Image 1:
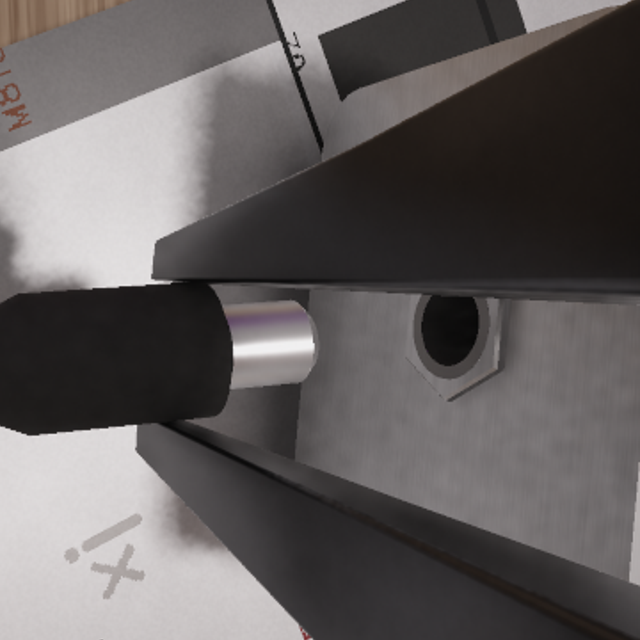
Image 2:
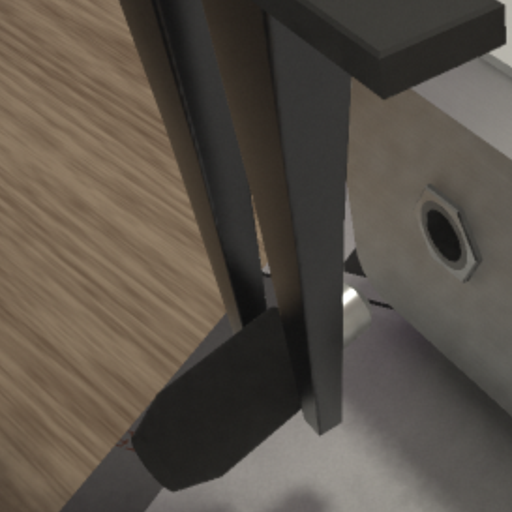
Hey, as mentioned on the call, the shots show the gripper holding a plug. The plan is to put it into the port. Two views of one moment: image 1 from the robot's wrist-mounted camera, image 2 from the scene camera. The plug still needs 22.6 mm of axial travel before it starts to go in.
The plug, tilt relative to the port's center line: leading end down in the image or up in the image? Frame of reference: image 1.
Up

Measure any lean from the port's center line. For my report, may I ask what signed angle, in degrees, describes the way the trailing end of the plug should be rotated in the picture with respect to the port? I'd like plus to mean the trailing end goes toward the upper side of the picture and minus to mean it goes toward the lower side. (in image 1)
+9°

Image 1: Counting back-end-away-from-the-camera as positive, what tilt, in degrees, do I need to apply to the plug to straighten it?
-4 degrees

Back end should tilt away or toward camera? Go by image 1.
toward
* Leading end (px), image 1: x=304, y=340
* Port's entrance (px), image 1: x=449, y=324
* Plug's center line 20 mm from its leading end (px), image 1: x=160, y=352
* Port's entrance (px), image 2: x=443, y=235
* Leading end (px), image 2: x=357, y=299
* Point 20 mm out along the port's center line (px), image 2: x=357, y=282
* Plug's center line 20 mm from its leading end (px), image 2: x=272, y=368
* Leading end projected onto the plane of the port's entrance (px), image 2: x=455, y=245
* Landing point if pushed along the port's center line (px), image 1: x=447, y=352

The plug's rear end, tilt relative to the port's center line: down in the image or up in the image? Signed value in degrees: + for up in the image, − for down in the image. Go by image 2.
-9

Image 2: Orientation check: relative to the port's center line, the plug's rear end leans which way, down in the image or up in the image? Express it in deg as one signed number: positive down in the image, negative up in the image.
9

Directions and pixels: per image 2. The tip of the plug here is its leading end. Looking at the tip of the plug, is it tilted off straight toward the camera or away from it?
Away

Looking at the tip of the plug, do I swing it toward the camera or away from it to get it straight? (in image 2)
Toward
